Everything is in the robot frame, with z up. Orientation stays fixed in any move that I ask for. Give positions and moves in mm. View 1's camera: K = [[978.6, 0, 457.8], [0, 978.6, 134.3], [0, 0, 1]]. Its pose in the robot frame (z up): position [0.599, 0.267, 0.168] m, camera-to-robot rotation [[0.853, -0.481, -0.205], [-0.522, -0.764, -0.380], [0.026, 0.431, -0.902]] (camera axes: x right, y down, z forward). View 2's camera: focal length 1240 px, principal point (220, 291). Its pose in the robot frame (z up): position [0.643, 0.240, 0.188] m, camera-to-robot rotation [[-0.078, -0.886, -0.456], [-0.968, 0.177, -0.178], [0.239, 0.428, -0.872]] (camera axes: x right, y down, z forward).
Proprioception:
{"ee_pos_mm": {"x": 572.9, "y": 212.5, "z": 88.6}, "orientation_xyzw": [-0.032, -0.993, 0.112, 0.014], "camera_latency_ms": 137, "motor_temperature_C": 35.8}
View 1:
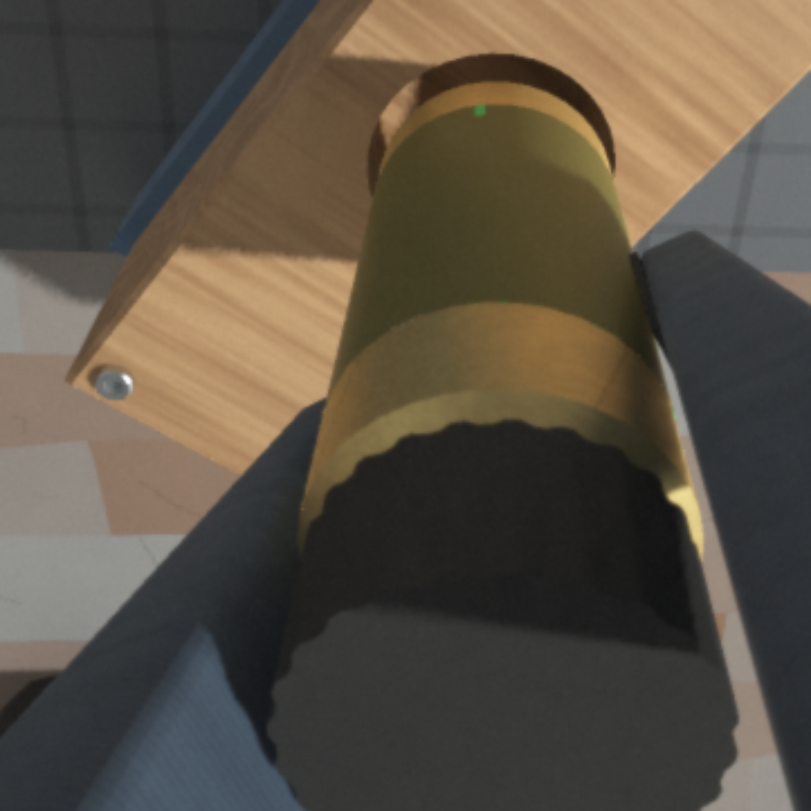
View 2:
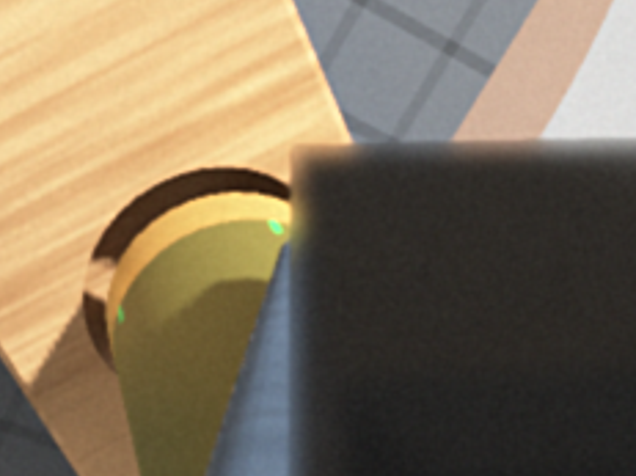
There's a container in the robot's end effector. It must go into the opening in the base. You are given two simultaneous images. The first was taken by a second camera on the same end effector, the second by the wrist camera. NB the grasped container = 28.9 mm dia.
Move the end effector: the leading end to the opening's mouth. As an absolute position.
{"x": 573.1, "y": 213.4, "z": 86.7}

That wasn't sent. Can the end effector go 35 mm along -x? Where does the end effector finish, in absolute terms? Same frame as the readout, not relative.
{"x": 537.9, "y": 212.5, "z": 88.6}
